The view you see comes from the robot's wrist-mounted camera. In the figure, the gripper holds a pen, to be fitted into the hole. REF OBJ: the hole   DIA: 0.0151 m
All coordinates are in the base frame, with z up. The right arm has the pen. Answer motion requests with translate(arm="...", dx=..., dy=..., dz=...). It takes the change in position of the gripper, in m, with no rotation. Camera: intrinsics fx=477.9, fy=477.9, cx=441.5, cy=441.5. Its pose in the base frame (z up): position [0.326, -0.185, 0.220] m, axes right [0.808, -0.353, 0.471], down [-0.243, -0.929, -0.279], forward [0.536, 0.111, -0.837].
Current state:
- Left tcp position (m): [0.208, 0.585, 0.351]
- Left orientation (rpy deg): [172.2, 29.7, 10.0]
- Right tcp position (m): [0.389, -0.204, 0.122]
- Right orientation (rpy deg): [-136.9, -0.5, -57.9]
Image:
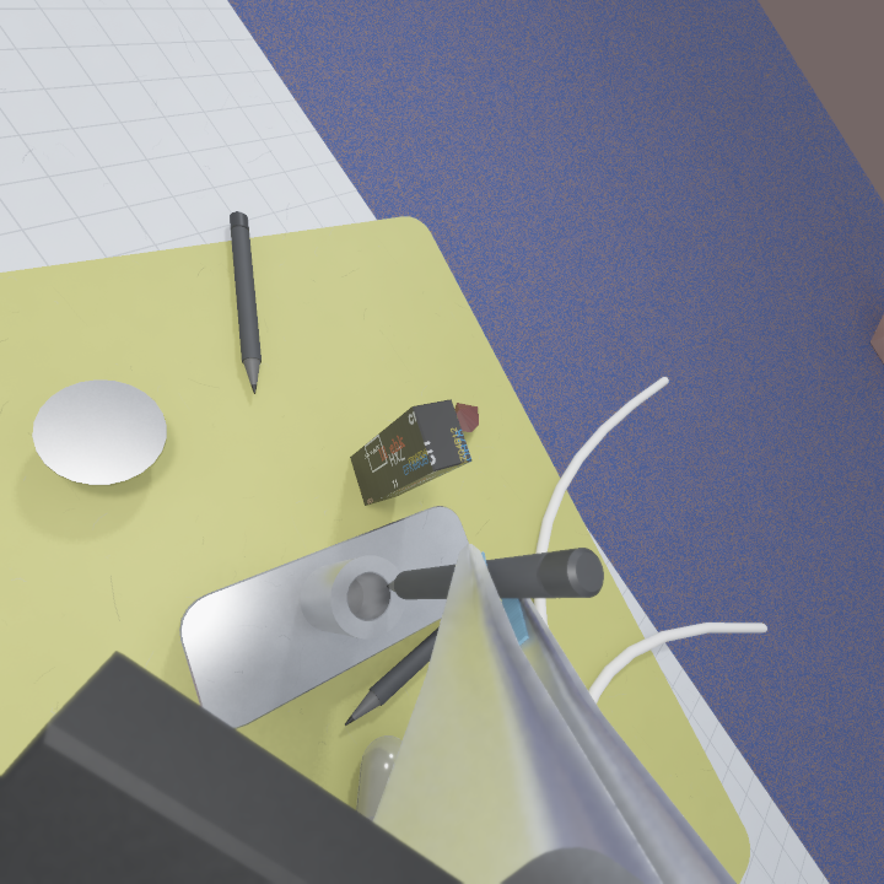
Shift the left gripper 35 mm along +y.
translate(arm="left", dx=0.000, dy=0.035, dz=0.000)

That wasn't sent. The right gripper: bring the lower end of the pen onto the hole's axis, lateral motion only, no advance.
translate(arm="right", dx=-0.007, dy=-0.001, dz=0.000)

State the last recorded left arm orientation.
[172.2, 29.7, 10.0]
